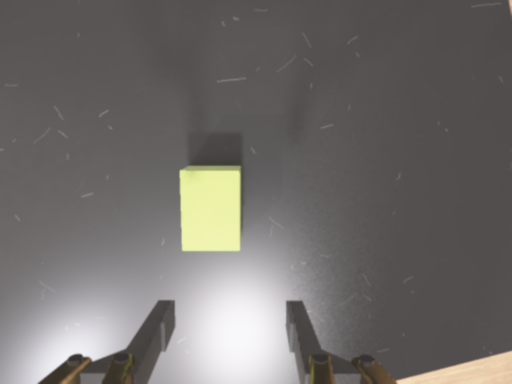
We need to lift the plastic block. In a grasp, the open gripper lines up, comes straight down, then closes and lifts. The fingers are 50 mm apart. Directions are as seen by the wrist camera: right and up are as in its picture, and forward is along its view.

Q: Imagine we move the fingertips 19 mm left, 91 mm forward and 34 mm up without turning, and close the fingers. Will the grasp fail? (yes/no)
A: no

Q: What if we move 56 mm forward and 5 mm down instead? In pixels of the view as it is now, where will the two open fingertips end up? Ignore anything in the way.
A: (195, 292) and (278, 292)

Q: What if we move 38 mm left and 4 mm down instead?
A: (90, 322) and (201, 323)

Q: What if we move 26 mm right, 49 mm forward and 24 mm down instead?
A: (237, 327) and (323, 328)

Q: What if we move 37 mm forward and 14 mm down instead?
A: (189, 318) and (280, 318)

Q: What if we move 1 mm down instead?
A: (175, 316) and (285, 316)

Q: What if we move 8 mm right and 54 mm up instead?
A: (192, 194) and (303, 195)

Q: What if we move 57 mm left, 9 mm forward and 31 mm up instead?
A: (60, 242) and (165, 243)
